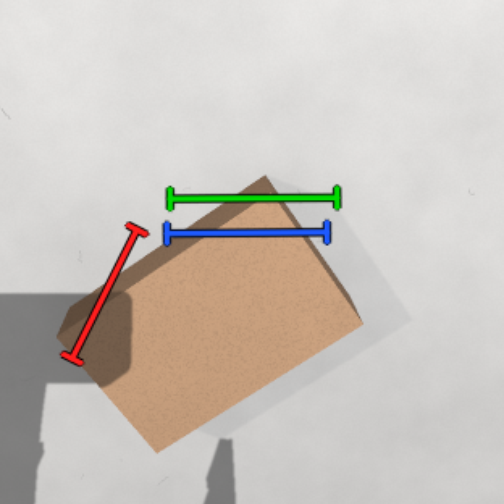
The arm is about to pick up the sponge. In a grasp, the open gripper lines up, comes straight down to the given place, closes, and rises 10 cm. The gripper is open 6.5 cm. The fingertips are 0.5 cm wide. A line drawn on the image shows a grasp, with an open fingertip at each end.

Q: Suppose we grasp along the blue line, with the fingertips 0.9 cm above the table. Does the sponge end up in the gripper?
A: No.
